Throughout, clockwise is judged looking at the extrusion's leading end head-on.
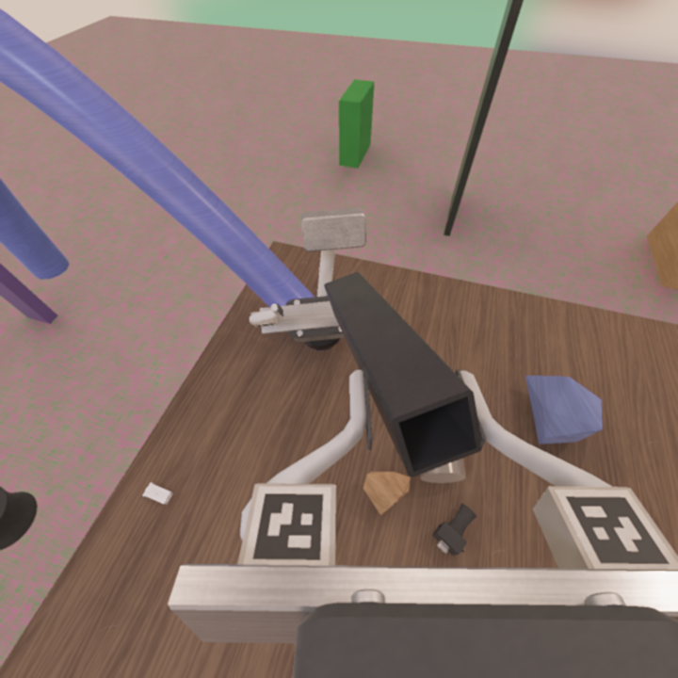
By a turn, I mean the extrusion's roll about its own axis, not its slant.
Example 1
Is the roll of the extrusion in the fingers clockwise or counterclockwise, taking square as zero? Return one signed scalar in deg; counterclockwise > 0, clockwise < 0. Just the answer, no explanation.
-18

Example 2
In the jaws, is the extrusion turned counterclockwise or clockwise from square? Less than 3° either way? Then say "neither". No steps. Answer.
Clockwise
